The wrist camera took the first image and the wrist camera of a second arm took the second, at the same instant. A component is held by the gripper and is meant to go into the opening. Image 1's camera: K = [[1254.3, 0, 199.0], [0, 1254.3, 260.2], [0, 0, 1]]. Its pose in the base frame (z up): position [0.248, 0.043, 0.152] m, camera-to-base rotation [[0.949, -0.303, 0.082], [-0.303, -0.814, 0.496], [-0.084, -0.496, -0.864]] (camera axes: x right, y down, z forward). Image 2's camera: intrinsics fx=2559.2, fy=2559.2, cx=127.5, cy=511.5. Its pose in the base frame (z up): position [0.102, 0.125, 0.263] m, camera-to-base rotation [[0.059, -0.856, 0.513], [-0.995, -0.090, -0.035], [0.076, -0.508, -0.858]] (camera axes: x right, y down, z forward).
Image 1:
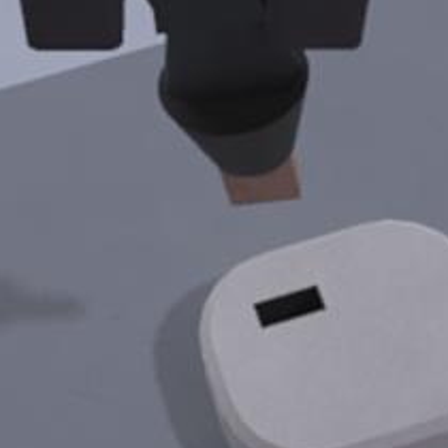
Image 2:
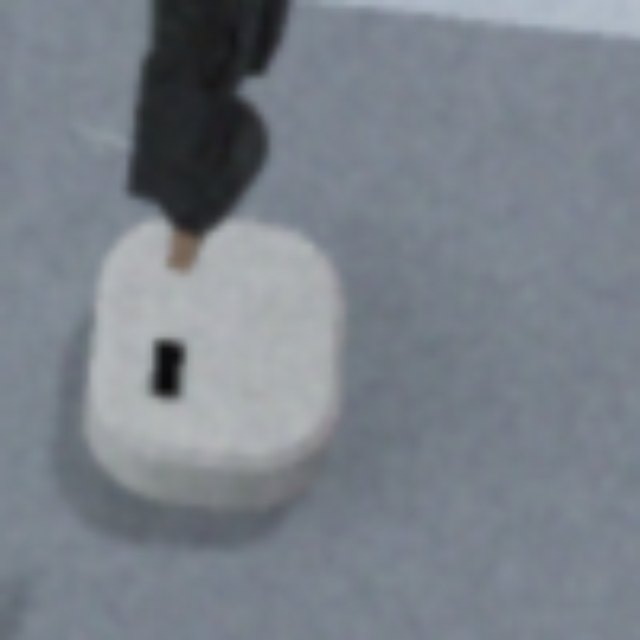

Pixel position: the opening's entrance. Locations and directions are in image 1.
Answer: (289, 306)
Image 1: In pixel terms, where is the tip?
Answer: (266, 192)
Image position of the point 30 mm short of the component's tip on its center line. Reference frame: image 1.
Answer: (212, 8)
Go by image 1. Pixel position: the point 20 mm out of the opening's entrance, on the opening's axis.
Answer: (285, 221)
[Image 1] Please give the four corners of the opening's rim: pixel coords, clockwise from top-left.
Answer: (252, 303), (316, 284), (326, 309), (261, 329)
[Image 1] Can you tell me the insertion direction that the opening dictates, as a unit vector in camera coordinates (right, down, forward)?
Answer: [0.08, 0.50, 0.86]
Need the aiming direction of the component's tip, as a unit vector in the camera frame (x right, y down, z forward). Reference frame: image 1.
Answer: [0.19, 0.46, 0.87]
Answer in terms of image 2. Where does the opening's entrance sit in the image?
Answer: (167, 369)
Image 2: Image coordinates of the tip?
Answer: (189, 245)
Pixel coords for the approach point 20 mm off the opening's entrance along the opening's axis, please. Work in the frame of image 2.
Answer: (184, 268)
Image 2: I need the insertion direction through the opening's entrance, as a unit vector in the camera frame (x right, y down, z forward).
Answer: [-0.08, 0.51, 0.86]
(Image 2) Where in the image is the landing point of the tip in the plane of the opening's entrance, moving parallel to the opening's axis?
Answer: (167, 383)
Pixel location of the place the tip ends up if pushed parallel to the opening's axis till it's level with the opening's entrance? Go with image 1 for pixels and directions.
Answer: (274, 311)
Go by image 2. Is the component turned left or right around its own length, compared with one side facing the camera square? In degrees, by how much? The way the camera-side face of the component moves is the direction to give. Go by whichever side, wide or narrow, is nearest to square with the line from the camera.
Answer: Hard to tell from this view: somewhere between 20° left and 10° right. I'd look again from closer, or from another side.
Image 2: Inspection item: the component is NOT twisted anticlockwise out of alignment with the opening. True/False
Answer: True
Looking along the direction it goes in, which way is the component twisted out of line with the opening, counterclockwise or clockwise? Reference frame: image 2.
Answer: It's twisted 16° clockwise out of line.
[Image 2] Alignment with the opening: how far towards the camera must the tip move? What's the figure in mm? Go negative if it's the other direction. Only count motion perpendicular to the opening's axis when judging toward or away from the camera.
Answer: -1.9
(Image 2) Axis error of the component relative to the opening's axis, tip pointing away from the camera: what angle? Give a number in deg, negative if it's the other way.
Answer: 7
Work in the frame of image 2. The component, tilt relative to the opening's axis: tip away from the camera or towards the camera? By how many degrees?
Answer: Away, 7°
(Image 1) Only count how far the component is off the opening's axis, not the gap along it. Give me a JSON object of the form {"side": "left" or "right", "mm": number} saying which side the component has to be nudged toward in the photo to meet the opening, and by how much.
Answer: {"side": "right", "mm": 1.9}
